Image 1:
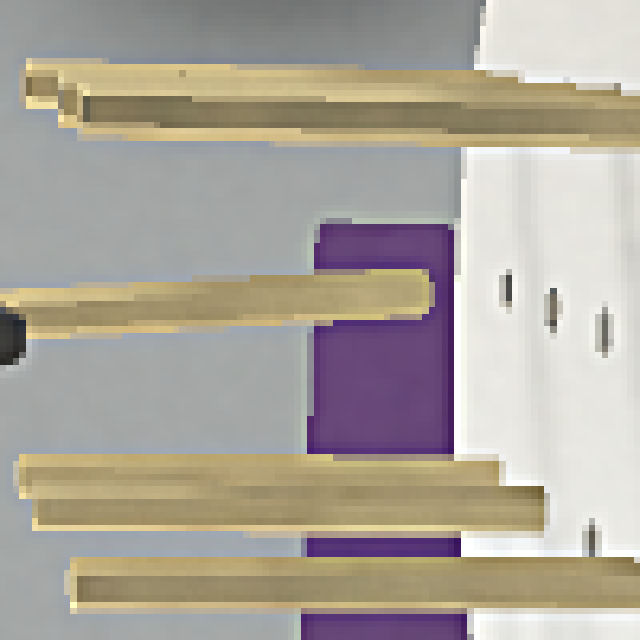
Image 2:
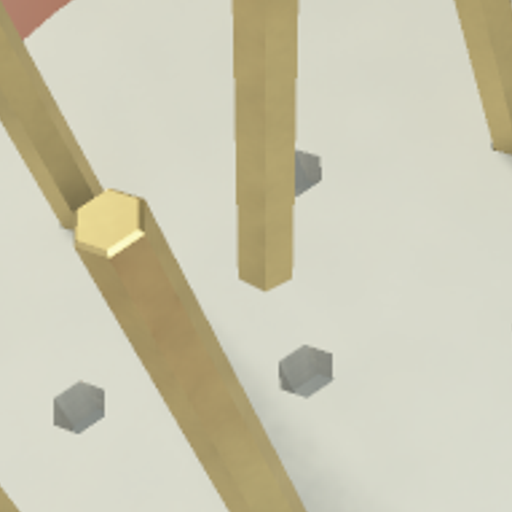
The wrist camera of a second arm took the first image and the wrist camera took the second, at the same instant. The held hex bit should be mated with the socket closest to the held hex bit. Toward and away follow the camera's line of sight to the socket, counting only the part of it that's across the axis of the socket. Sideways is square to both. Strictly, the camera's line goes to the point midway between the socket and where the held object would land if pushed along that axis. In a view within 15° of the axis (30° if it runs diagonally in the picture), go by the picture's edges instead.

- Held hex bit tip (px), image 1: (424, 291)
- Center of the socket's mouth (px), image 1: (553, 310)
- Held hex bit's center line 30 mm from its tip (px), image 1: (136, 308)
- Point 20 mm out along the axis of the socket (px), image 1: (351, 307)
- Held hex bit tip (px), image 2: (265, 267)
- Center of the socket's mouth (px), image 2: (305, 371)
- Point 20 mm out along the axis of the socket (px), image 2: (241, 232)
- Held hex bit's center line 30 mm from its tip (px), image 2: (265, 16)
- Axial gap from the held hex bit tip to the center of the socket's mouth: 12.9 mm
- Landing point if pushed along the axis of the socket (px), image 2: (304, 353)
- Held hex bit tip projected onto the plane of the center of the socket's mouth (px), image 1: (553, 293)
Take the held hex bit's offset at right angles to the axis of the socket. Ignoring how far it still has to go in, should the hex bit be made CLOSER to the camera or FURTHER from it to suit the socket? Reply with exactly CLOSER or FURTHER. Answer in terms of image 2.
CLOSER
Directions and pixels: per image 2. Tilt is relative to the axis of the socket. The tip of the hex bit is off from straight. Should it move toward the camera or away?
toward
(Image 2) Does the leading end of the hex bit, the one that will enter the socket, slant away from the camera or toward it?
away
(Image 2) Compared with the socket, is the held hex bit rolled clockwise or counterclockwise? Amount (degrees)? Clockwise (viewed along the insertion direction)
Clockwise, 2°
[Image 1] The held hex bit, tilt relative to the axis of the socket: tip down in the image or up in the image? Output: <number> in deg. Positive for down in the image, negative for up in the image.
-4
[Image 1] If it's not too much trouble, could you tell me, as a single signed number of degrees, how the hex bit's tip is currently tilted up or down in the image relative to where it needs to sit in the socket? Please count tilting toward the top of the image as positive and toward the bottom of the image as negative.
+4°
